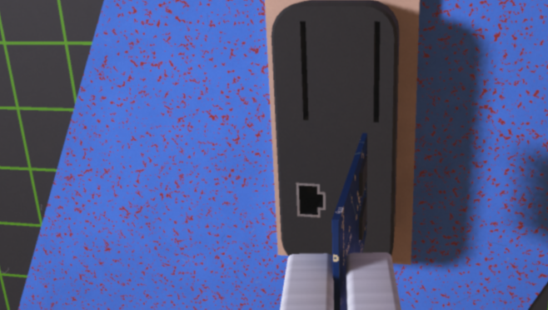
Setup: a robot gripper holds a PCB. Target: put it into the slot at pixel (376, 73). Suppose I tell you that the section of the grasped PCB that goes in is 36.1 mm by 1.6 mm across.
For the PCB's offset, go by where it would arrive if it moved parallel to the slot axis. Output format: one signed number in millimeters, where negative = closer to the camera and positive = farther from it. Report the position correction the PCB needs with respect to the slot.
-33.5
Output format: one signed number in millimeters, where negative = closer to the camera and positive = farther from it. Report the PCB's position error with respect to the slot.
33.5
